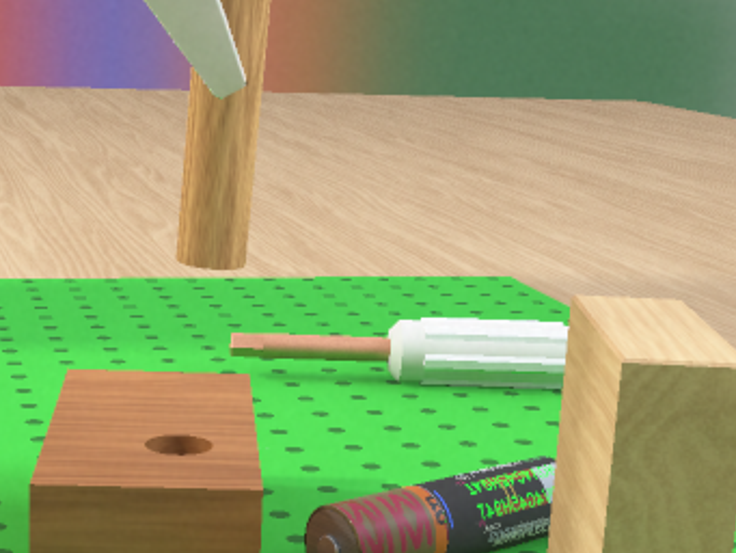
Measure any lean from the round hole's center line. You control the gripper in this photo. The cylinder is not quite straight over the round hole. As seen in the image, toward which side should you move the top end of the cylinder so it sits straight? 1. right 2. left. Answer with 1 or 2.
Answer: 2
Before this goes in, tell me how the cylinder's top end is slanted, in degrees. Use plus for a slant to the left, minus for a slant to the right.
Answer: -3°
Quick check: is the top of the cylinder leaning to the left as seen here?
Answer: No.
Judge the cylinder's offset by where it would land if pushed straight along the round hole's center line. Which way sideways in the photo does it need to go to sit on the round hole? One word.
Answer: left
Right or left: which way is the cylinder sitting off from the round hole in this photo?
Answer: right
